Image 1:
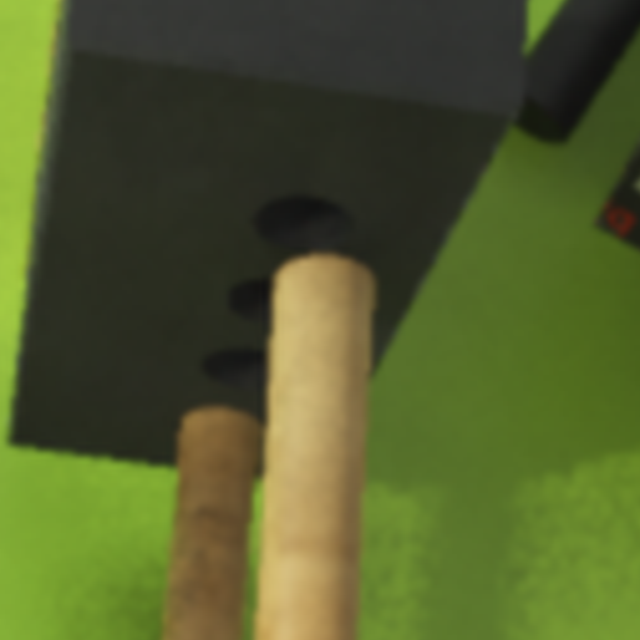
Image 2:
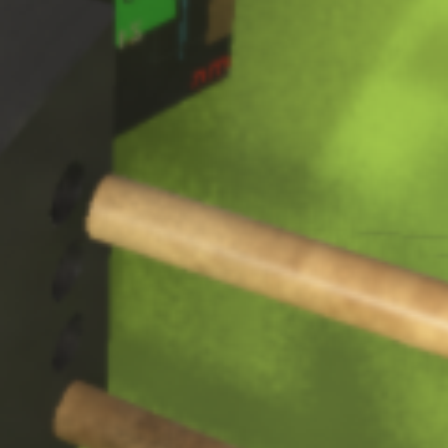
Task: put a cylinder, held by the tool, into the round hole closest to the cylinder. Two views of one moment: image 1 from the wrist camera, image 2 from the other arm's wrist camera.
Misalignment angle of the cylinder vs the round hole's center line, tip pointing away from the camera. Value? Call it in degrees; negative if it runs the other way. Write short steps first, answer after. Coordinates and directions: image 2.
If it were straight, the cylinder would be seen about 71° from end-on
It's seen about 71° from end-on
Its rear end leans 71 - 71 = 0°
=> 0

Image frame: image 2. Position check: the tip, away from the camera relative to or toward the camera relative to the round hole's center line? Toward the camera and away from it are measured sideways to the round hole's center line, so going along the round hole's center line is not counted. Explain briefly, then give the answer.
Image 2: tip at [103, 205], round hole at [68, 192]
Image 1: tip at [324, 282], round hole at [302, 223]
Let g be the gap along the axis, d the offset away from image 2's camera, and s the offset downward in image 2
s ≈ 0.0 mm
In image 2 it looks 3.6 mm out along the axis: 0.94 g + 0.34 d = 3.6
In image 1 it looks 1.8 mm across the axis (right is positive): 0.54 d - 0.84 s = 1.8
Solving: g = 2.6 mm, d = 3.3 mm
=> Away

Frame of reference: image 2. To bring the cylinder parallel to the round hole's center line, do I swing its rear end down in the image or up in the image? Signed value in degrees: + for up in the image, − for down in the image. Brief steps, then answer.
Tip at [103, 205]
30 mm back along its center line: [402, 304]
If it were straight, that would be at [398, 317]
The difference has a component of 13.2 px up in the image
At about 11.11 px/mm, that's 13.2 / 11.11 = 1.2 mm
Its rear end leans asin(1.2 / 30) = 2° that way, so its tip points down in the image
=> -2

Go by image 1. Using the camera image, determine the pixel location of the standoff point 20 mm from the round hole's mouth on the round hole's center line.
[279, 506]

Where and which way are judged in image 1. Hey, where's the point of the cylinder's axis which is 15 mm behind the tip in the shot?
[314, 488]

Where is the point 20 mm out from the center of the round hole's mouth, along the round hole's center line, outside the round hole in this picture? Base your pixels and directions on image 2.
[261, 265]

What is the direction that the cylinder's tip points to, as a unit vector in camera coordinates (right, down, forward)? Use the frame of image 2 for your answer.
[-0.87, -0.30, 0.40]

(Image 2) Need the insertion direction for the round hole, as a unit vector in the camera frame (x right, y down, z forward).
[-0.86, -0.34, 0.39]

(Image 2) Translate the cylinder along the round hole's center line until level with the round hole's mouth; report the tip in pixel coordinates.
[78, 196]

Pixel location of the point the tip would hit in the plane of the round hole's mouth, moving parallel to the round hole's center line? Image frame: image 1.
[327, 247]
